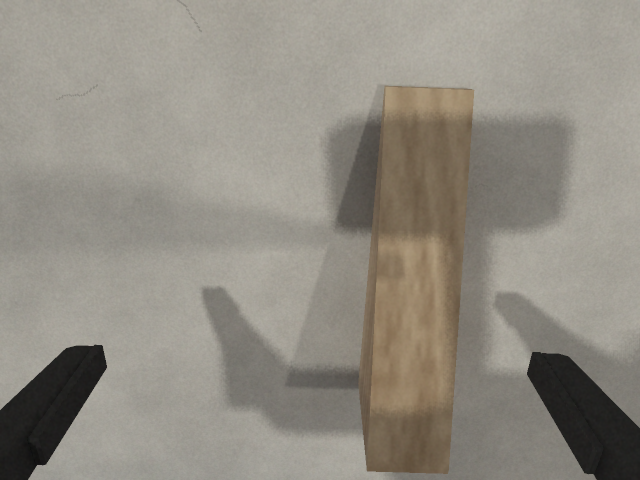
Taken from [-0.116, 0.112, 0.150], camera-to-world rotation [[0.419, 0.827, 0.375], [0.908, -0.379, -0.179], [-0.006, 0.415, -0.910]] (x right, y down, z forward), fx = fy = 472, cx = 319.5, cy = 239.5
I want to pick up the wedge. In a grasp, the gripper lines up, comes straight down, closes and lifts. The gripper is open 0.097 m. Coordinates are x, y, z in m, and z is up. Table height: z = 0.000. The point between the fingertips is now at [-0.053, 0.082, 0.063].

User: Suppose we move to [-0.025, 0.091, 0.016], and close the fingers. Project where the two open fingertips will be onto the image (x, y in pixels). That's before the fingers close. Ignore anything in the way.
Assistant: [233, 319] and [520, 323]

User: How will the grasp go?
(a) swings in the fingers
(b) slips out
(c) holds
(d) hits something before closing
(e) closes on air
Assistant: c
